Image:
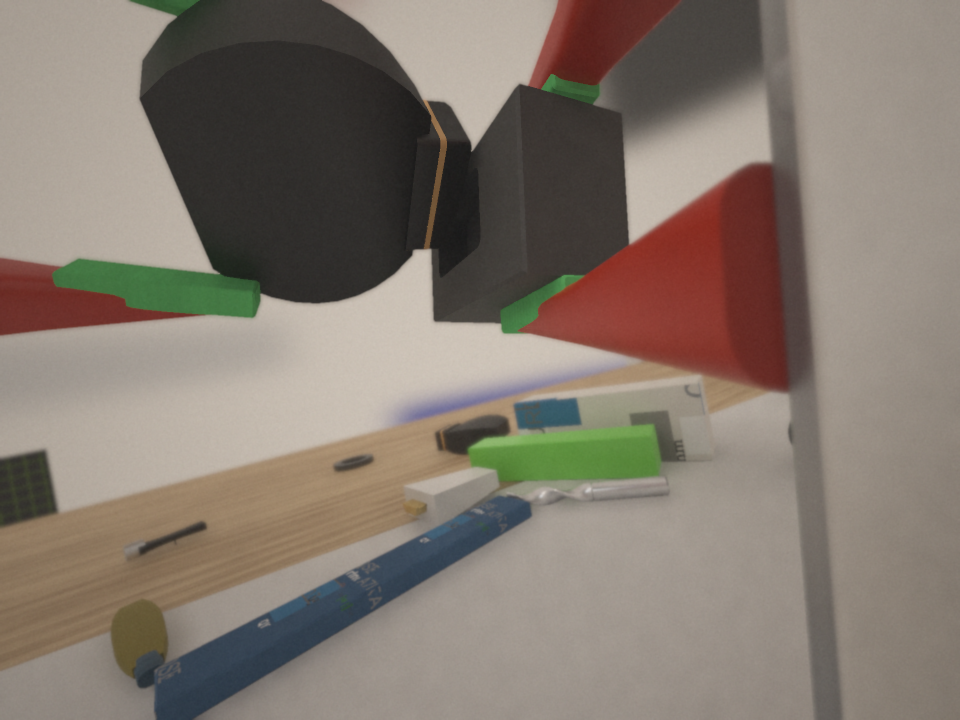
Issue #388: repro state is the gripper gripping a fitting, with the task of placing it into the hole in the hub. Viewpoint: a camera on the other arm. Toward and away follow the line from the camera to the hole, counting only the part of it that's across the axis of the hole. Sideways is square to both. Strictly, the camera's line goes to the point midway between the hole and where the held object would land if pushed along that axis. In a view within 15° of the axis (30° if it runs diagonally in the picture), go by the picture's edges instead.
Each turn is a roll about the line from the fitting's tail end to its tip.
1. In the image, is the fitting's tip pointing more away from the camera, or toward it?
Away
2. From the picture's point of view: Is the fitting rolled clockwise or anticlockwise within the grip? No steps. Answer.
Clockwise
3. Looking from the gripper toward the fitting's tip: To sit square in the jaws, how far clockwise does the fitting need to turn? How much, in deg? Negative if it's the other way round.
-28
